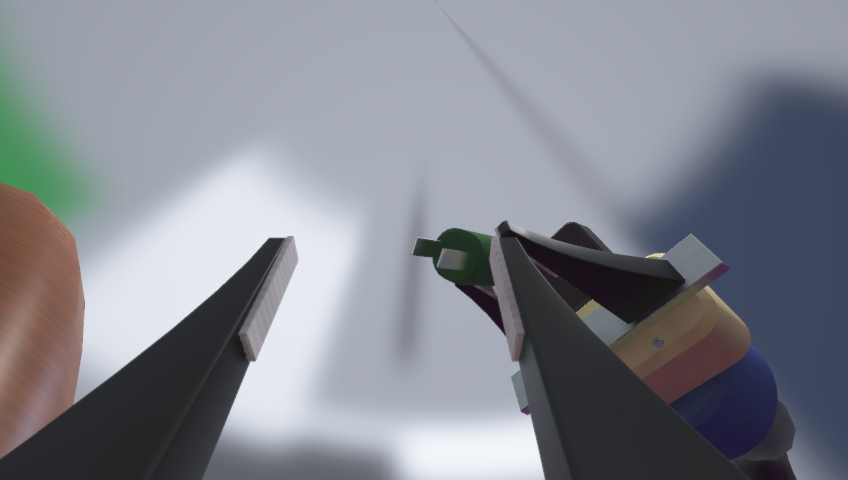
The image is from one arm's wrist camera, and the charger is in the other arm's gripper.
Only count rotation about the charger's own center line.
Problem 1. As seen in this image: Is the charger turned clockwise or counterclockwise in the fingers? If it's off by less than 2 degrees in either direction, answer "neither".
Counterclockwise
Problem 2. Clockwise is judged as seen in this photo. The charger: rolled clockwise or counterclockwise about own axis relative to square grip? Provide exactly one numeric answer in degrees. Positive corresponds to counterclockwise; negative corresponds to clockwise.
29
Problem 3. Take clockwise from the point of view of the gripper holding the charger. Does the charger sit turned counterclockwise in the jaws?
No
